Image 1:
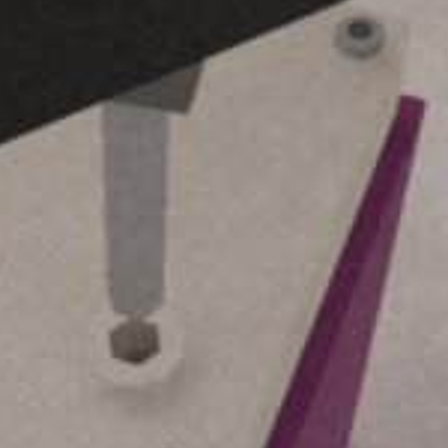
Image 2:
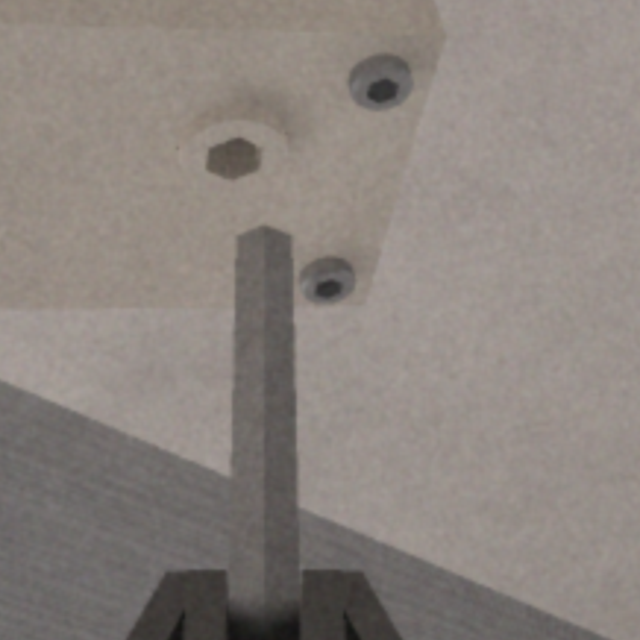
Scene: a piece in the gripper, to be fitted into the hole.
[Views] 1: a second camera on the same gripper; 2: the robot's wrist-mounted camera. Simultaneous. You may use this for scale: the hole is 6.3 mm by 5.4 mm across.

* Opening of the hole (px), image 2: (234, 159)
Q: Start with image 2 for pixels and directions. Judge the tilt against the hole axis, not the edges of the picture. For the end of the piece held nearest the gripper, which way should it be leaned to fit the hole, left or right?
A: right
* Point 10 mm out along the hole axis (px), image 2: (245, 241)
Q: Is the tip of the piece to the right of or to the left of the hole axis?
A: Right
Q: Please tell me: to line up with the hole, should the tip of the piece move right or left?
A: Left
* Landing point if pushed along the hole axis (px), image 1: (140, 355)
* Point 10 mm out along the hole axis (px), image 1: (130, 291)
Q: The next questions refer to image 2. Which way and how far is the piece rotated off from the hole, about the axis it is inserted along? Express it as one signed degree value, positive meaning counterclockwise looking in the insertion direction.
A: +8°
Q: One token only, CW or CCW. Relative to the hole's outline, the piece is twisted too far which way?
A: CCW
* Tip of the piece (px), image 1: (135, 300)
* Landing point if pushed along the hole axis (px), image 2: (250, 150)
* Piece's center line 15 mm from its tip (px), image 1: (135, 196)
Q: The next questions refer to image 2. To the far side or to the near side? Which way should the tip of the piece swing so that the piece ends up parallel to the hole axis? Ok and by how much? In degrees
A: 2° to the near side
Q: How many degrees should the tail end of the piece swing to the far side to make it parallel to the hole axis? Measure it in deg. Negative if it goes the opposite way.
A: 2
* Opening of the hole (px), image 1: (134, 341)
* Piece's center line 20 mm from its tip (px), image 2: (264, 449)
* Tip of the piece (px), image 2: (264, 242)
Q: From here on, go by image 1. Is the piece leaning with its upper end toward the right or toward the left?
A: Its upper end is leaning toward the right.
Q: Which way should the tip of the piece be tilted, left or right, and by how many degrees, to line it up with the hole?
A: Right, 3 degrees
